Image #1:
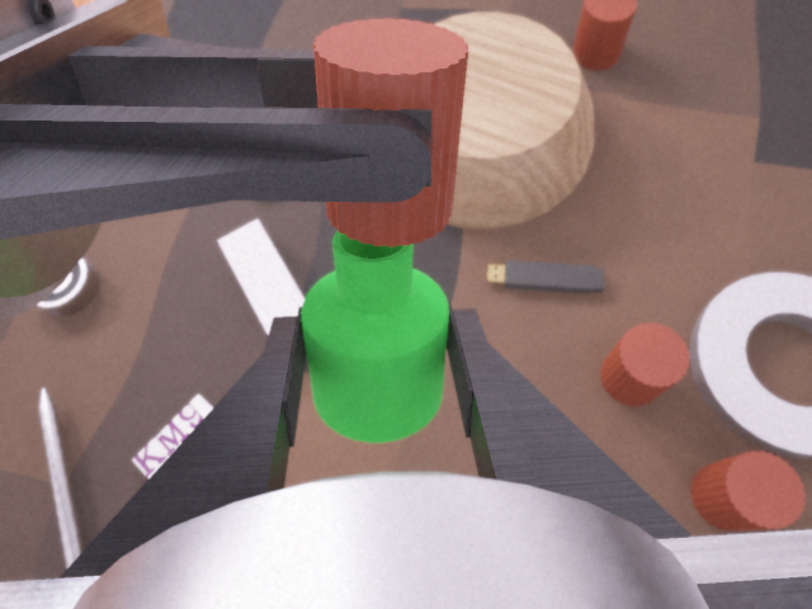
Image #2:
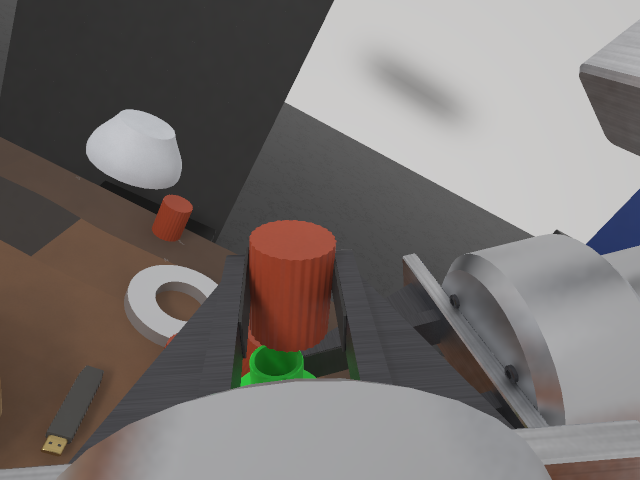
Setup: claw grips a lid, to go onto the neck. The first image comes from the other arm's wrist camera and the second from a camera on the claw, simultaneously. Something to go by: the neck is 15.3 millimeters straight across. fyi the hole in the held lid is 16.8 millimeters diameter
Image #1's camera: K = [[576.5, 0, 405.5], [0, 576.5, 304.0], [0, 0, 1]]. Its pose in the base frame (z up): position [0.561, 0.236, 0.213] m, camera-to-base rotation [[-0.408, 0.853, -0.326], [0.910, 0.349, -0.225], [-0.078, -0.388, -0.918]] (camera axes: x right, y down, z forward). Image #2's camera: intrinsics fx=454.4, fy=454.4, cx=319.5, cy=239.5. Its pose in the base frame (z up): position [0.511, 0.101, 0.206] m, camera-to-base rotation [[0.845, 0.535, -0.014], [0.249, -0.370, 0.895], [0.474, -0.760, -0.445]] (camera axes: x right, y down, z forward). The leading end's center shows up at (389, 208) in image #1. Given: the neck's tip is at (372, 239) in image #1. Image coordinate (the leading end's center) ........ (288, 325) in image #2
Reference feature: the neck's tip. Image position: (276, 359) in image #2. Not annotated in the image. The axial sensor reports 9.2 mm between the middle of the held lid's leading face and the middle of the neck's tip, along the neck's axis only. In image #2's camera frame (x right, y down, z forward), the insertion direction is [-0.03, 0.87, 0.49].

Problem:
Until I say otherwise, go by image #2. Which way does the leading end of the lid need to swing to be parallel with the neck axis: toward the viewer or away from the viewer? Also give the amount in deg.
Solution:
Away, 1 deg
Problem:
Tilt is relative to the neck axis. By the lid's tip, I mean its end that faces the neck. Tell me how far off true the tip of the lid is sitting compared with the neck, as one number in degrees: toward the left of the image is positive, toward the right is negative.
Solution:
2°
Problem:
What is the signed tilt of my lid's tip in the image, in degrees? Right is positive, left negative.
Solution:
-2°
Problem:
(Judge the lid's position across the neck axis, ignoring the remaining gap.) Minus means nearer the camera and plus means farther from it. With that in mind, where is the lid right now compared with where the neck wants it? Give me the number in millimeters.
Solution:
+3.6 mm
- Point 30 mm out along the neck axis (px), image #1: (367, 79)
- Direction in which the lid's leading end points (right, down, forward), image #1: [-0.03, 0.72, 0.69]
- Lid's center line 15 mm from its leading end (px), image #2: (291, 280)
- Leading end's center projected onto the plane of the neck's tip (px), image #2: (288, 350)
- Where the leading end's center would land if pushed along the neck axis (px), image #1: (389, 251)
